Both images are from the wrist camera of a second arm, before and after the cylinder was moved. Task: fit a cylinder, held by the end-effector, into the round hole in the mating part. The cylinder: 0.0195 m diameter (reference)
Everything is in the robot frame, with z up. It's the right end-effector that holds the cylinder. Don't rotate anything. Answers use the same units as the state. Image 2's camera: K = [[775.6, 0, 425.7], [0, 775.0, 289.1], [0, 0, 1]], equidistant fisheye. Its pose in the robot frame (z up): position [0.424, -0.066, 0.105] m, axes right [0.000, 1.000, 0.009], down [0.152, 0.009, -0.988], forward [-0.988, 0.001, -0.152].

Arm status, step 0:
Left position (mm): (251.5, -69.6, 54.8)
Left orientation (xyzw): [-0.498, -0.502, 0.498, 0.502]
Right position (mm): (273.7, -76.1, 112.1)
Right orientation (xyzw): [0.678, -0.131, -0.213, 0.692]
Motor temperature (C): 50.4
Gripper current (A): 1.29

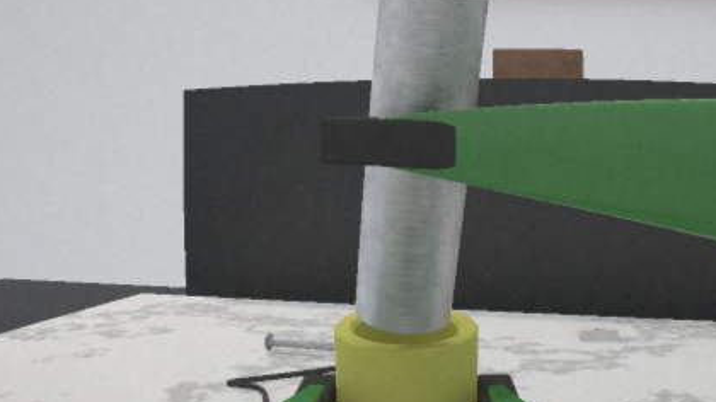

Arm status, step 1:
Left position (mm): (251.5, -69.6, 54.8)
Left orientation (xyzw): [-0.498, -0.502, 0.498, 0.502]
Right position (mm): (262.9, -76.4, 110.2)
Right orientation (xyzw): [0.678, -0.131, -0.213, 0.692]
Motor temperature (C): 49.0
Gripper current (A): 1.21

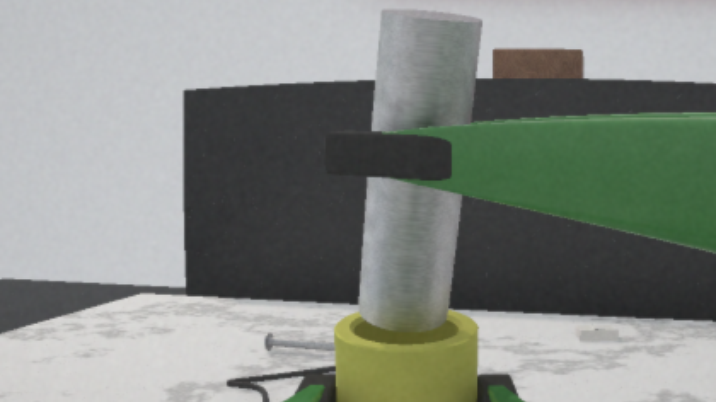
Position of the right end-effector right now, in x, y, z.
(262.9, -76.4, 110.2)
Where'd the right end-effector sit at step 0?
(273.7, -76.1, 112.1)
